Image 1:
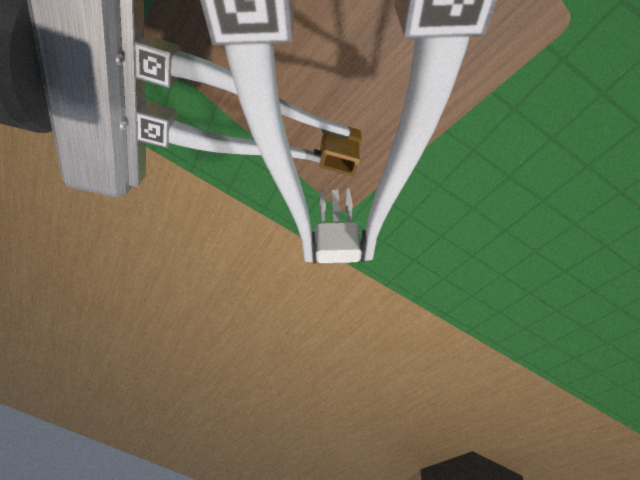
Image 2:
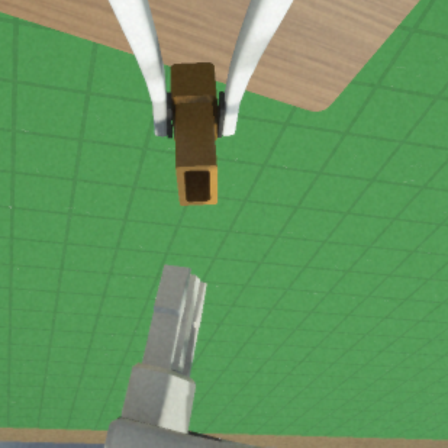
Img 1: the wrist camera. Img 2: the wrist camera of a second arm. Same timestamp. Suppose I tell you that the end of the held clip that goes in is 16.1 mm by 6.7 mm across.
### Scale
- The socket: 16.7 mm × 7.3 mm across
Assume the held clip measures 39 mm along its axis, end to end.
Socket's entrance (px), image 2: (197, 186)
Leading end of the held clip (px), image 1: (335, 193)
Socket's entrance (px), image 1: (339, 163)
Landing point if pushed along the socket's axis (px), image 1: (337, 169)
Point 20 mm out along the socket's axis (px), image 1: (338, 181)
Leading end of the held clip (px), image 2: (186, 274)
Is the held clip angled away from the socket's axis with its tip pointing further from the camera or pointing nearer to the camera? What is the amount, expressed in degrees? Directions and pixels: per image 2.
Nearer, 9°
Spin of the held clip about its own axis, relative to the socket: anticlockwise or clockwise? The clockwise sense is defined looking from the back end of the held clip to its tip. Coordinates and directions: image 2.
Anticlockwise
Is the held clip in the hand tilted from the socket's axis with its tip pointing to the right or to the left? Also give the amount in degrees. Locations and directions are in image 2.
Right, 13°
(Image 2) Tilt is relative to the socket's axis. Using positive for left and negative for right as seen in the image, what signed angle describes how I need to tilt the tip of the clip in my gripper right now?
13°
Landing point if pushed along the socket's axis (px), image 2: (184, 186)
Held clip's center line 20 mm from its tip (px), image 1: (336, 224)
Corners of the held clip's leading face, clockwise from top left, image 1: (320, 189), (349, 188), (349, 197), (320, 198)
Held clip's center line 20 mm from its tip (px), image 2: (168, 362)
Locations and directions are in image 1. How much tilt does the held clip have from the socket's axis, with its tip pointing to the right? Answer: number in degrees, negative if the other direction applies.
-6
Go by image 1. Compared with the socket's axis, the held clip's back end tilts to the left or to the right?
Right
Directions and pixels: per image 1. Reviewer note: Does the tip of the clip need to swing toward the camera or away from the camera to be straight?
The tip needs to swing 15° away from the camera.
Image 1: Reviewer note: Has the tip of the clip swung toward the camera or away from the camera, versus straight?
The tip has swung 15° toward the camera.
